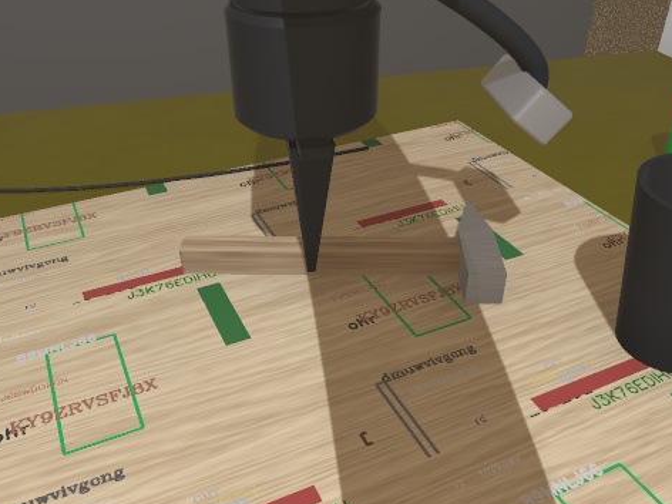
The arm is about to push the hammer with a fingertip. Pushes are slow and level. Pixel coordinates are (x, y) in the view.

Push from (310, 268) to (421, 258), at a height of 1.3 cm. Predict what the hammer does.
It slides, and turns clockwise by about 10° (seen from above).
